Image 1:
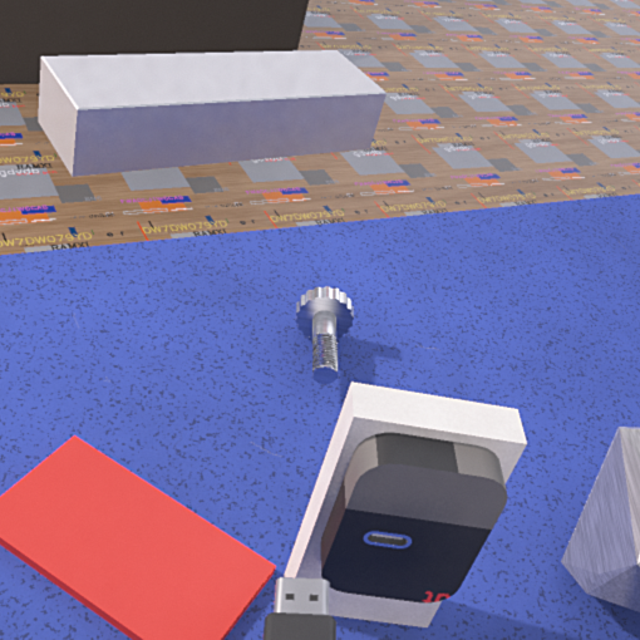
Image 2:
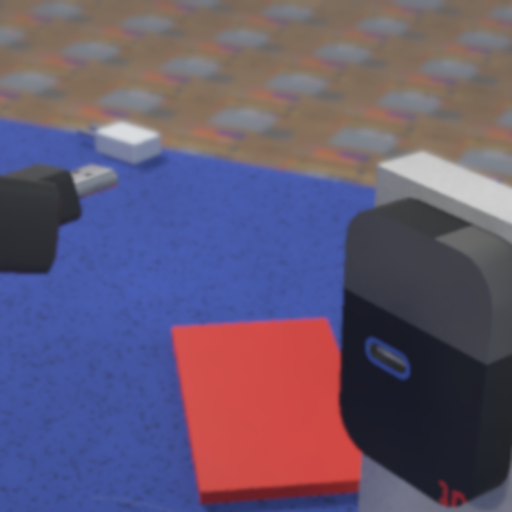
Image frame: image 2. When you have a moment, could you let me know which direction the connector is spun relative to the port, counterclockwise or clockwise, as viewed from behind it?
Counterclockwise
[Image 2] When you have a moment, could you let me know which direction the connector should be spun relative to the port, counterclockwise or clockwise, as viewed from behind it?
Clockwise
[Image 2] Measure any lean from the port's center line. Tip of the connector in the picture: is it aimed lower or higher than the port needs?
higher
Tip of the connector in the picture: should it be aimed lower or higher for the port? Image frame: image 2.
lower
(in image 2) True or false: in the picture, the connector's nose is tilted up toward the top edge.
True
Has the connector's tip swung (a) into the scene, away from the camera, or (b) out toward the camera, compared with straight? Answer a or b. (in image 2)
b
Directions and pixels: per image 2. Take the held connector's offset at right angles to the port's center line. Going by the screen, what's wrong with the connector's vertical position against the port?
It's high
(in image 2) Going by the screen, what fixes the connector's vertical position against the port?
Bring it lower
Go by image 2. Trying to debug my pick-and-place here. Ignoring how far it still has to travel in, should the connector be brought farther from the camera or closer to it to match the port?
Closer
